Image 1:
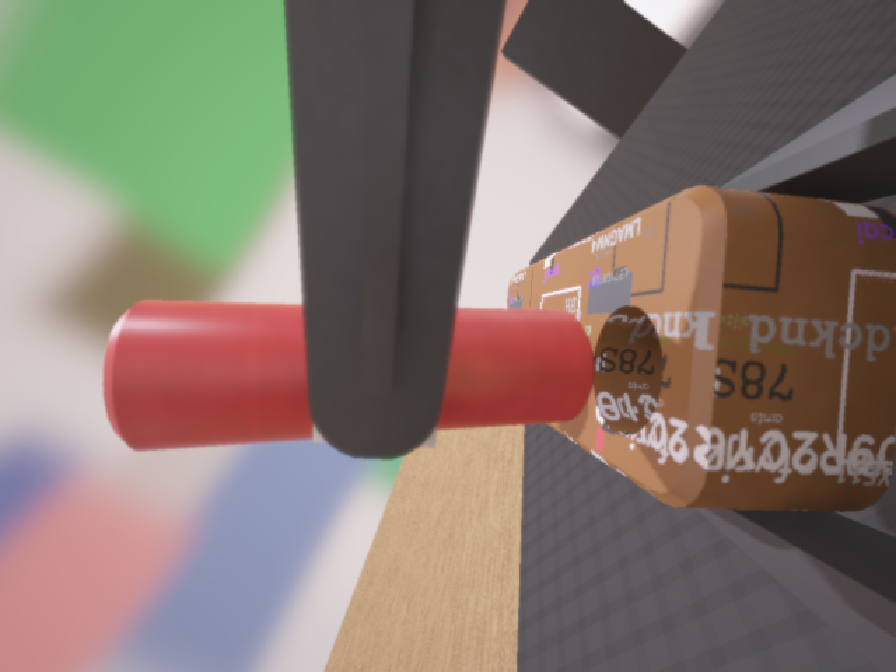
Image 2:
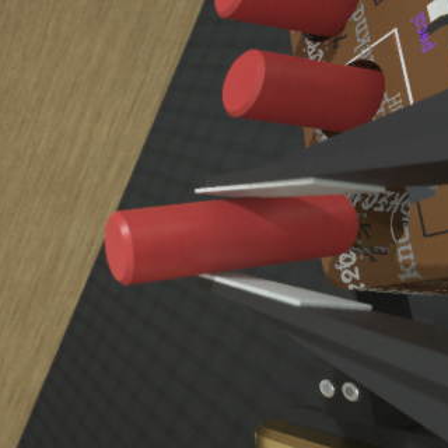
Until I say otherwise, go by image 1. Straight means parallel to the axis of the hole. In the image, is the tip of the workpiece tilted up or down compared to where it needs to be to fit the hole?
up
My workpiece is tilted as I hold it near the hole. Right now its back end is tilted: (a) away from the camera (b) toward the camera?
b
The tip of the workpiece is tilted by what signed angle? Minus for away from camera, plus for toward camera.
-11°
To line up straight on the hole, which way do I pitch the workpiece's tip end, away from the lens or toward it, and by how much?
Toward the lens, 11°
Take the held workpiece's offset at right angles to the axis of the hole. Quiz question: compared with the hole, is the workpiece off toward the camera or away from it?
Toward it
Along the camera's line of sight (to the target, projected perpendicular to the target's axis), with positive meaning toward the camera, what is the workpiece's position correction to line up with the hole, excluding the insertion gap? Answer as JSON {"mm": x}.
{"mm": -3.3}
